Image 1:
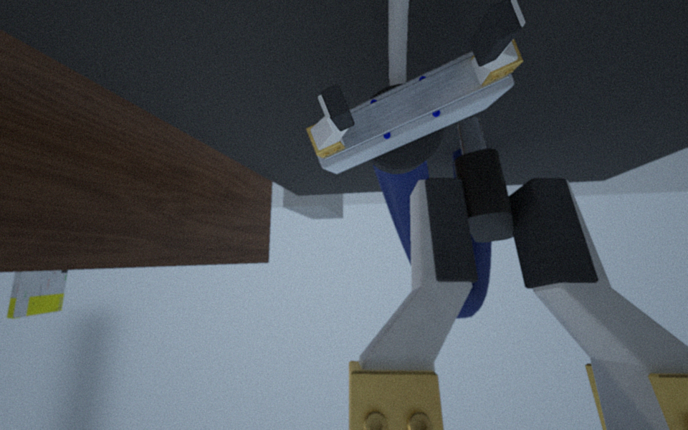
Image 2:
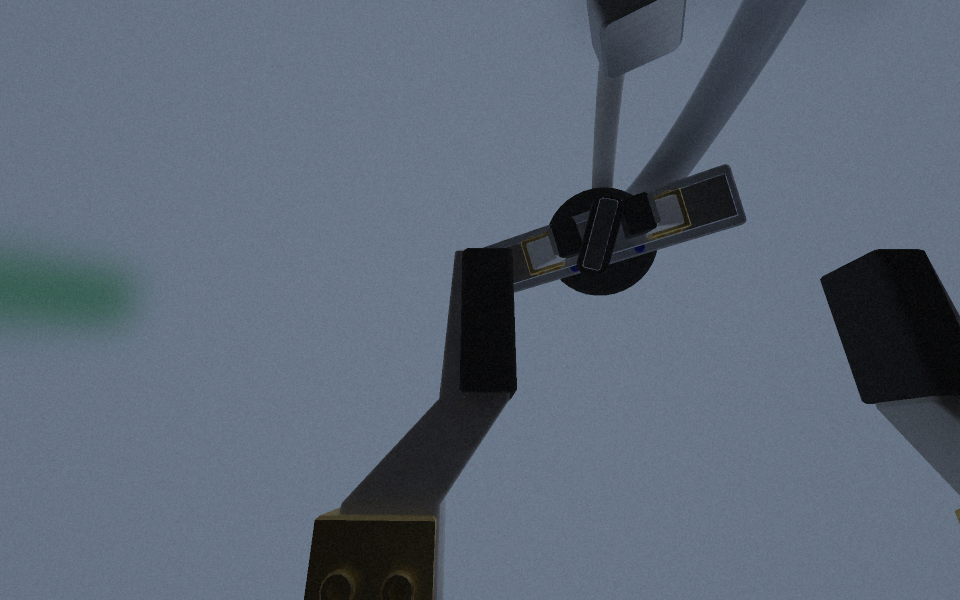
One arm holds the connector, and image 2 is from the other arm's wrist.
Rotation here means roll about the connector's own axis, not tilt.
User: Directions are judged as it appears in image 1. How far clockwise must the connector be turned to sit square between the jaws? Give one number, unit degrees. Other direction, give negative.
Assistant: 31
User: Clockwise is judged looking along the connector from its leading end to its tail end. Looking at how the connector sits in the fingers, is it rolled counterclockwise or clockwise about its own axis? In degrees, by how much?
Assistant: 31° clockwise
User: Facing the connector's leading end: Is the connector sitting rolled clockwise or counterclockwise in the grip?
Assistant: clockwise
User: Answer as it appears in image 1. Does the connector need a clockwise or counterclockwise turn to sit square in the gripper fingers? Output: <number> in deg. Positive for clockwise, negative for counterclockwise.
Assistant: 31
